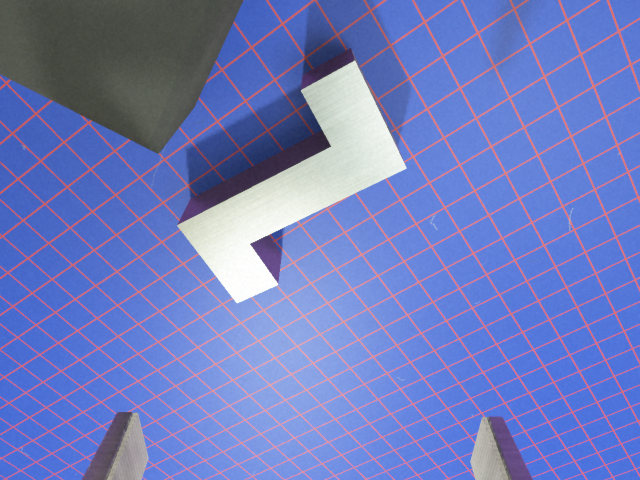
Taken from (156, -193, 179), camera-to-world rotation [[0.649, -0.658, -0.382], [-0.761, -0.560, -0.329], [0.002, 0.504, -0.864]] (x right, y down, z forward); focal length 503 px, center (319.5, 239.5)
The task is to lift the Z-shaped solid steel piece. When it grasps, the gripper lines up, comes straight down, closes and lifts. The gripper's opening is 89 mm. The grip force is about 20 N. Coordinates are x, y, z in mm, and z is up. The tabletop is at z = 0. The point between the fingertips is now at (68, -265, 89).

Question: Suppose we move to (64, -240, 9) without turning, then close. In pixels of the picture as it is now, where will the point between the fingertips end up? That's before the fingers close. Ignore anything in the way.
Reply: (256, 244)

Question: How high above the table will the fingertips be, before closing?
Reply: 9 mm

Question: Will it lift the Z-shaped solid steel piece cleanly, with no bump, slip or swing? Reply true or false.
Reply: true

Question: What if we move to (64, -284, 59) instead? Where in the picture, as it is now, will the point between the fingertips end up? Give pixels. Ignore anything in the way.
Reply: (346, 391)

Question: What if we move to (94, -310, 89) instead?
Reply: (492, 459)

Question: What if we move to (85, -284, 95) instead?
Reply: (409, 458)

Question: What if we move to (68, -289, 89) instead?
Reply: (373, 474)
